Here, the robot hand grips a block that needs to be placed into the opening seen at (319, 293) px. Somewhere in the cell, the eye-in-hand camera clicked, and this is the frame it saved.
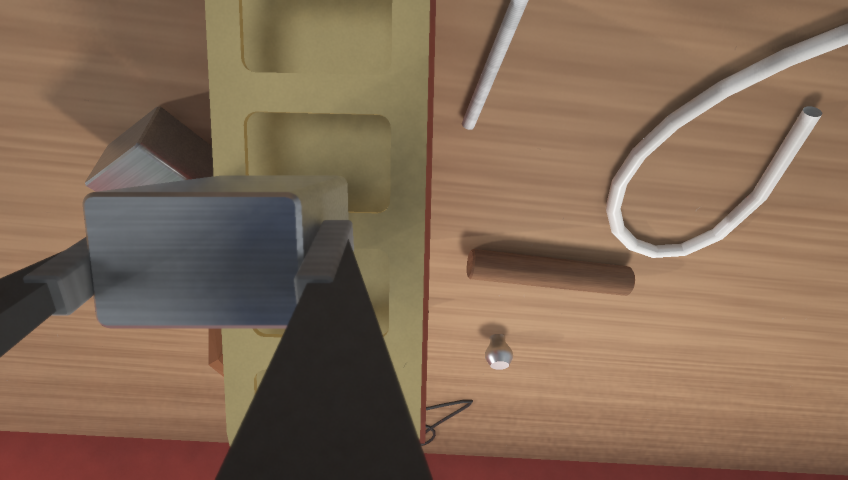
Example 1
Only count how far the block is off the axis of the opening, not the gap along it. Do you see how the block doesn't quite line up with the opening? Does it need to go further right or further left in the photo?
It needs to go further right.
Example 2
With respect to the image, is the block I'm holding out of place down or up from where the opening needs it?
up
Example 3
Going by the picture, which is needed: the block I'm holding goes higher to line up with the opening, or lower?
lower
